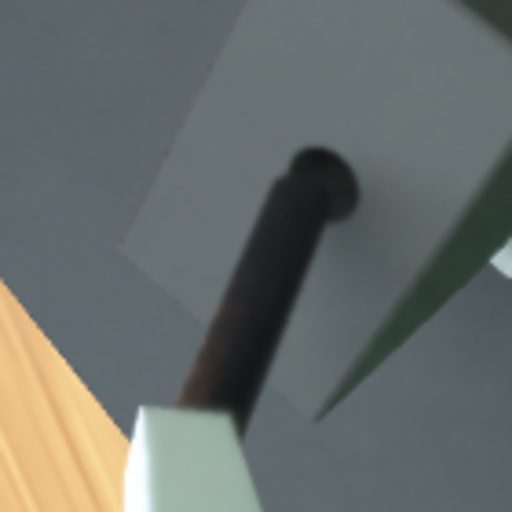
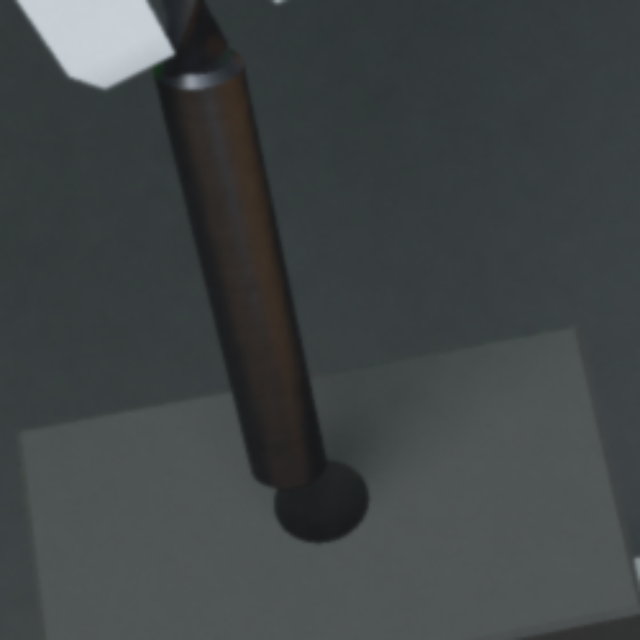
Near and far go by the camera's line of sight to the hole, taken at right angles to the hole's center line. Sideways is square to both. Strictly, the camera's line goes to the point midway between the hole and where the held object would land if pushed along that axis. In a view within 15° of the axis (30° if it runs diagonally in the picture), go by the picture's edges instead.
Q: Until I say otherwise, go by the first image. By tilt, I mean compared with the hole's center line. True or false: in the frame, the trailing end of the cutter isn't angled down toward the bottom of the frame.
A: False
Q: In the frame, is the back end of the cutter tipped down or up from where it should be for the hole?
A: down
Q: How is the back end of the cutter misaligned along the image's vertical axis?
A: Tilted down
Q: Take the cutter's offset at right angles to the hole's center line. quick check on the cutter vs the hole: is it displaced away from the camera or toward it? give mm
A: toward the camera, 1 mm
